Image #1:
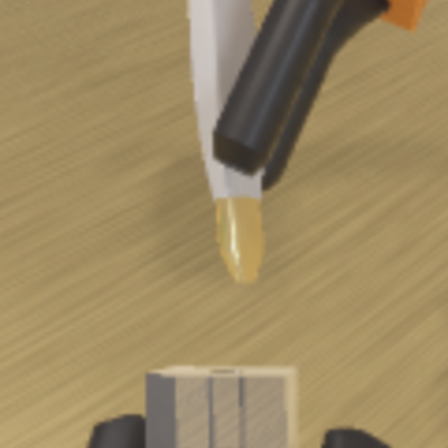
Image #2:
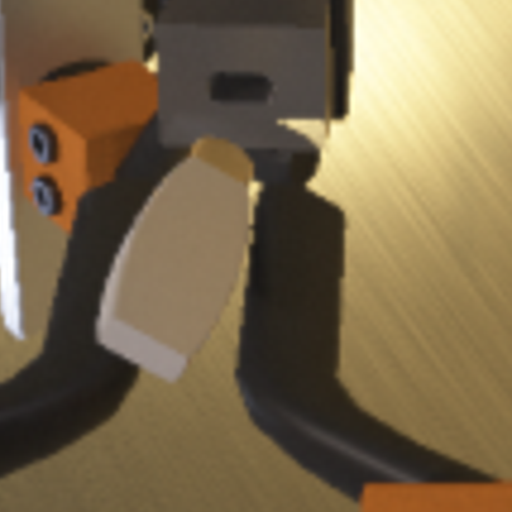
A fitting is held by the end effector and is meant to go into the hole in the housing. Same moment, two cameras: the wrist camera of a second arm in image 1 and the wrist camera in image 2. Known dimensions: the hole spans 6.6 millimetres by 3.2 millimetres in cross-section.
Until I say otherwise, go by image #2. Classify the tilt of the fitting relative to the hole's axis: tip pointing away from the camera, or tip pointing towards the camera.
Away

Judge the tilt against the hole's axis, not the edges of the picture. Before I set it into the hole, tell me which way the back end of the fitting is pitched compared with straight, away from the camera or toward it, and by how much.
Toward the camera by 4.9°

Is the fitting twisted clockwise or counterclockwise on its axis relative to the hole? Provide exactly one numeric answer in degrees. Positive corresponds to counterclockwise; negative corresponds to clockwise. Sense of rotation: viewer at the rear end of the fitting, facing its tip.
-30.4

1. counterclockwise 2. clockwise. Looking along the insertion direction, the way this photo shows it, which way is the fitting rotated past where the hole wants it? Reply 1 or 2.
2

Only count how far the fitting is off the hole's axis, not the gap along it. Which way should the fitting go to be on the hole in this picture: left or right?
left

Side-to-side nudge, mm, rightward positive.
-0.7 mm

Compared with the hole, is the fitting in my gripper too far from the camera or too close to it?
It's too far from the camera.

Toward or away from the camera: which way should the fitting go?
Toward the camera

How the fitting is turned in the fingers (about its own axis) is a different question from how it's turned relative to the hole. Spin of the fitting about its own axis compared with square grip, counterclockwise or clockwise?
Clockwise

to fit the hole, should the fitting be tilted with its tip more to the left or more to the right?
left

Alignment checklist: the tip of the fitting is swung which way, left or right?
right
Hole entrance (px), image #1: [225, 371]
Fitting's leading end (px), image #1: [245, 282]
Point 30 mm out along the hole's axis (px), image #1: [225, 90]
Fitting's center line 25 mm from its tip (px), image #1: [225, 51]
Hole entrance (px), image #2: [240, 88]
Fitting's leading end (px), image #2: [229, 147]
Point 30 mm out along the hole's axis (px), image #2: [191, 233]
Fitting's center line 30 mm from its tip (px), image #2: [169, 286]
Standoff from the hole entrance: 9.4 mm
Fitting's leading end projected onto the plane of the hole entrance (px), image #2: [242, 107]
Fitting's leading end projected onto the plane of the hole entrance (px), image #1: [246, 371]
